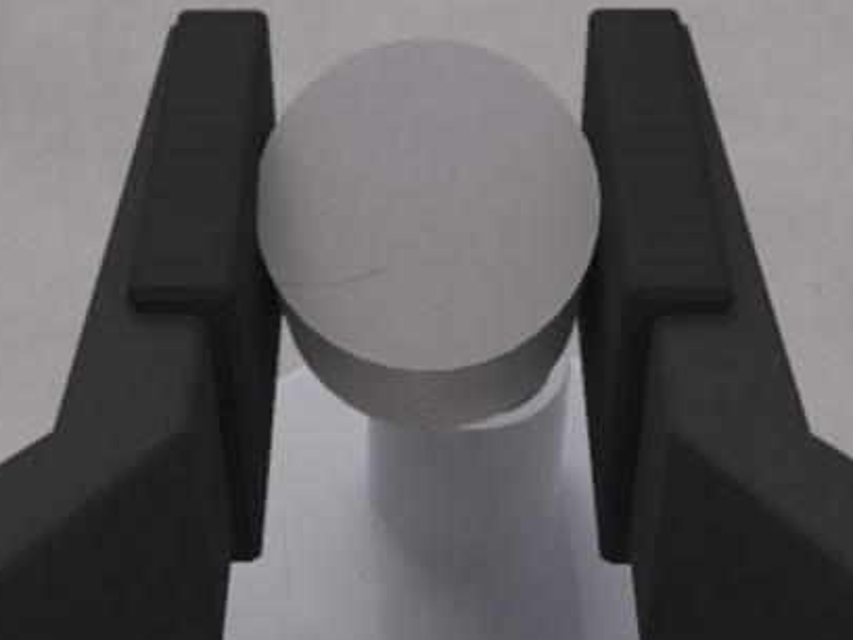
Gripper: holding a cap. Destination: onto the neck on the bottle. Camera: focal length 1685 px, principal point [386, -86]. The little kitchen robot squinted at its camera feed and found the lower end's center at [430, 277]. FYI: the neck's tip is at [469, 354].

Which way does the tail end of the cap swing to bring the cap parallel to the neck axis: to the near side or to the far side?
Far side

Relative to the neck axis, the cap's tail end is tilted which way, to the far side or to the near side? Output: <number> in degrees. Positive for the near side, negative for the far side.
+32

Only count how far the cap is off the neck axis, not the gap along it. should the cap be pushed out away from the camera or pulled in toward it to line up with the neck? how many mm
pushed out away from the camera, 6.9 mm

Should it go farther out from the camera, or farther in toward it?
Farther out from the camera, 6.9 mm.
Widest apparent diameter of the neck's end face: 203 px
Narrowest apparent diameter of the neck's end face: 146 px
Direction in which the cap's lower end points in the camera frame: [0.04, 0.47, 0.88]
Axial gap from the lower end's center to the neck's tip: 13.4 mm
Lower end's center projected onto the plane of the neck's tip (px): [425, 423]
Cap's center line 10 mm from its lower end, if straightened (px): [434, 155]
